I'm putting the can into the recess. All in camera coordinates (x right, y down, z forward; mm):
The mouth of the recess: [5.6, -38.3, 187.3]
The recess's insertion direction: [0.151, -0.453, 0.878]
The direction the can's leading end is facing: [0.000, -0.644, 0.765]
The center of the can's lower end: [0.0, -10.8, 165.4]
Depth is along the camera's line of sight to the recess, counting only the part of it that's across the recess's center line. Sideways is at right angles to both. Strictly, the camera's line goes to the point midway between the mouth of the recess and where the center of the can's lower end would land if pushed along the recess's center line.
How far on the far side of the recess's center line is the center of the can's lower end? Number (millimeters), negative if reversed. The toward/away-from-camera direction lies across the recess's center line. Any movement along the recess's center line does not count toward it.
14
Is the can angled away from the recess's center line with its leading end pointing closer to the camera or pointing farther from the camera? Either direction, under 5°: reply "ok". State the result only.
closer
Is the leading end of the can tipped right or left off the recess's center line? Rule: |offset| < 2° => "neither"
left
